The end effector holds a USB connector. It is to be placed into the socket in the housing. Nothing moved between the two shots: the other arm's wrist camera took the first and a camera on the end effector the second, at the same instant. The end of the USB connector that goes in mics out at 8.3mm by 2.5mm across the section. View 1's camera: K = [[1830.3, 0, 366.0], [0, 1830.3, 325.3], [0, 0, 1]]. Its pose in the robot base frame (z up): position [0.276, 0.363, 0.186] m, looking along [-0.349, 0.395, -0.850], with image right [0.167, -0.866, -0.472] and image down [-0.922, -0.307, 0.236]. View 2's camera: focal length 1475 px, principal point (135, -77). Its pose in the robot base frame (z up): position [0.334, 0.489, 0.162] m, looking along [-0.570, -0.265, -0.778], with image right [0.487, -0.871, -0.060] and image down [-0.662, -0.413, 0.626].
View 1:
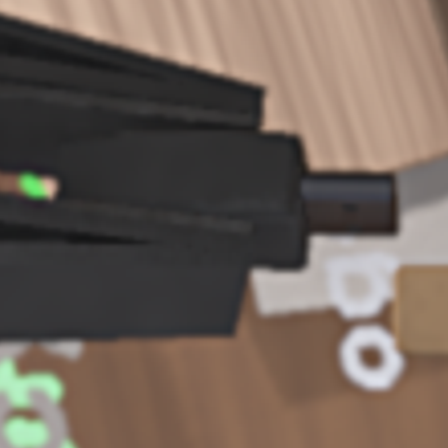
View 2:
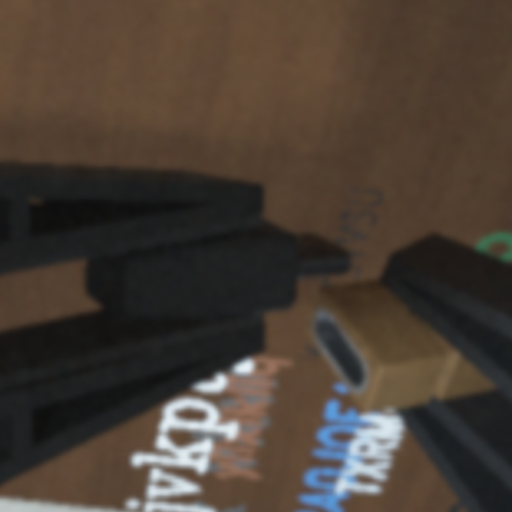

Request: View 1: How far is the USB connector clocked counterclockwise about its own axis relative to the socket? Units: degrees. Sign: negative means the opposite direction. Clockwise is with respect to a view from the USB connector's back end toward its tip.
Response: 24

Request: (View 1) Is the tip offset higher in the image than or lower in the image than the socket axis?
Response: Higher

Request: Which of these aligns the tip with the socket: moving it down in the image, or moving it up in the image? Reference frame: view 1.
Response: Down

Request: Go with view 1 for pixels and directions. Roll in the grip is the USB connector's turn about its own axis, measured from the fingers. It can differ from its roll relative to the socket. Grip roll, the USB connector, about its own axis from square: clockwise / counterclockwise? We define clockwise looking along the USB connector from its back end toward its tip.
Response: Clockwise

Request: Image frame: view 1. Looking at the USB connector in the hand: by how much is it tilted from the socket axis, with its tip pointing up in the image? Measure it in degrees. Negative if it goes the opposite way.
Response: -1

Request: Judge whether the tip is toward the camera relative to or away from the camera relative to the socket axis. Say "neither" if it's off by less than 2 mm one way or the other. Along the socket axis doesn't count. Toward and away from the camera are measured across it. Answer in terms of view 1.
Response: Away

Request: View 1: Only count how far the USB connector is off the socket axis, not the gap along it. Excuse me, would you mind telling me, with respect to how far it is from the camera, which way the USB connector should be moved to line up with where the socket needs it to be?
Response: Nearer the camera
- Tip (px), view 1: (397, 205)
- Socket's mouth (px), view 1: (396, 309)
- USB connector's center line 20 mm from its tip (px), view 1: (136, 200)
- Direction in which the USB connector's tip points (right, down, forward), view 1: [1.00, 0.02, -0.09]
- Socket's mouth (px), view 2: (339, 350)
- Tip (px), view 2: (330, 252)
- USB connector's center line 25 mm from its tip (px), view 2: (105, 274)
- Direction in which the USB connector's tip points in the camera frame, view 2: [0.90, 0.02, 0.44]
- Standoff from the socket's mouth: 0 mm
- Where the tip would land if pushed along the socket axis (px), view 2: (332, 252)
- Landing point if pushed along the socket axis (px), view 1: (400, 205)
